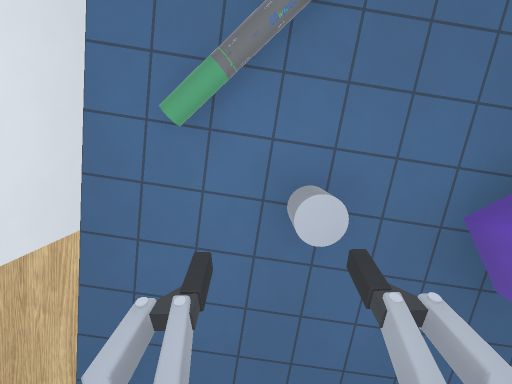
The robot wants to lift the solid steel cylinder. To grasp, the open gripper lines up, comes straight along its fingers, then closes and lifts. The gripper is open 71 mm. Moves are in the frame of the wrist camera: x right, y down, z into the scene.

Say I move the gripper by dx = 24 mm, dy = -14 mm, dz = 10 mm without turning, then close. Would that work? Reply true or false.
true

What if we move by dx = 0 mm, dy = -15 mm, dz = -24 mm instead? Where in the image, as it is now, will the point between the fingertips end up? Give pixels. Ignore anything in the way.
(285, 240)

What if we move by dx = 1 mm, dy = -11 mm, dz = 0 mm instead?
(282, 239)

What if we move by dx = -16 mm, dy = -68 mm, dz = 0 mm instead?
(248, 129)

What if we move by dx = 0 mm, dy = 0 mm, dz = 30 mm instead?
(275, 247)
